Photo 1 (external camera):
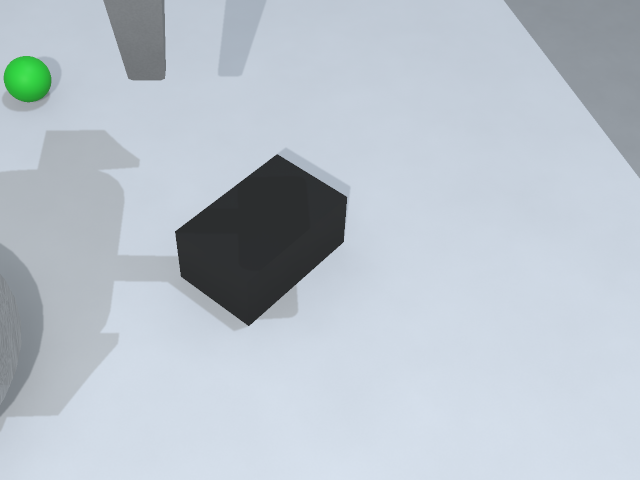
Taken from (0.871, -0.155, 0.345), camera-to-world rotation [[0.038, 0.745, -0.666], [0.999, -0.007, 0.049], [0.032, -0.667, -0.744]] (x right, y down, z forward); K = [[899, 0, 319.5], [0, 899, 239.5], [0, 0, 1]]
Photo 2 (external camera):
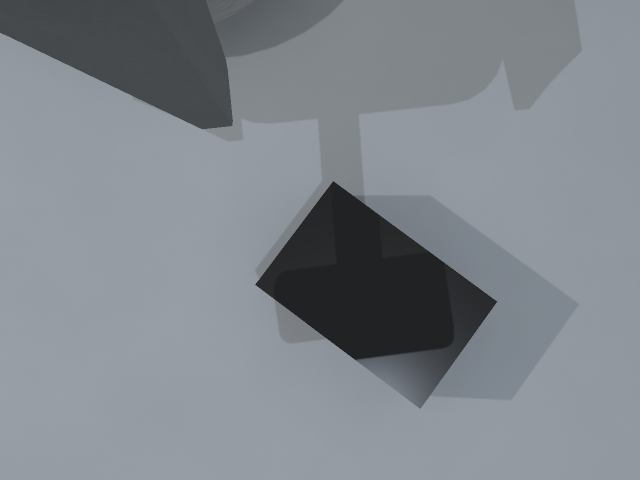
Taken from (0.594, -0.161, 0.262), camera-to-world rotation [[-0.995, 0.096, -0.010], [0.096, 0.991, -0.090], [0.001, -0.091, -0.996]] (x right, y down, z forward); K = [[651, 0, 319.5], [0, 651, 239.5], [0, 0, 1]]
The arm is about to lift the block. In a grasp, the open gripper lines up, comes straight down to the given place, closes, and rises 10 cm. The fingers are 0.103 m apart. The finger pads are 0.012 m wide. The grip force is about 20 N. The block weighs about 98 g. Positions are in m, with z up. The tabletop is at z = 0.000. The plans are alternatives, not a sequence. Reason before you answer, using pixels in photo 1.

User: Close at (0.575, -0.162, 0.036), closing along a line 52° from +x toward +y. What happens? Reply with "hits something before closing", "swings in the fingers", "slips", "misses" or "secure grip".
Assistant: Open fingertips: (179, 164) and (349, 260)
Their height above the table: 0.036 m
Way in: clear.
Between the pads: nothing. They close 0.003 m short of it.
Answer: misses

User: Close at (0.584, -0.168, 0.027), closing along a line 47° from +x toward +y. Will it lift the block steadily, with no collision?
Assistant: Open fingertips: (174, 185) and (332, 293)
Their height above the table: 0.027 m
Way in: clear.
The fingers overlap it by 0.006 m from their tips.
Width at the pads: 0.045 m
Once gripped, the pads press on it head-on.
Weight: about 98 g
Center of mass: (263, 237), 0.011 m horizontally from the middle of where it's gripped
The pads can hold that.
Answer: Yes.
